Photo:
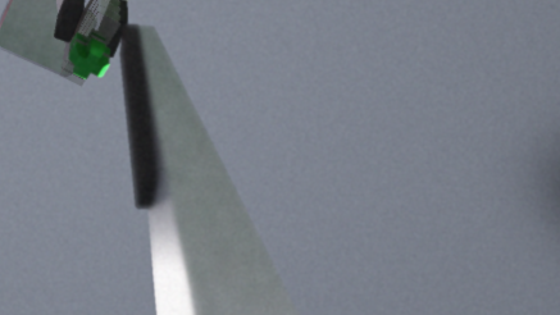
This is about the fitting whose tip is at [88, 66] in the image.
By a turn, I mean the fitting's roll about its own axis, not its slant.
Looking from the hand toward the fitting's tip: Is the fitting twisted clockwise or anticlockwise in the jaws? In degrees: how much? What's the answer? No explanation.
anticlockwise, 8.5°

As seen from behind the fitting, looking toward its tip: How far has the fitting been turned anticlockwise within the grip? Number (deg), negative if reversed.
+8.5
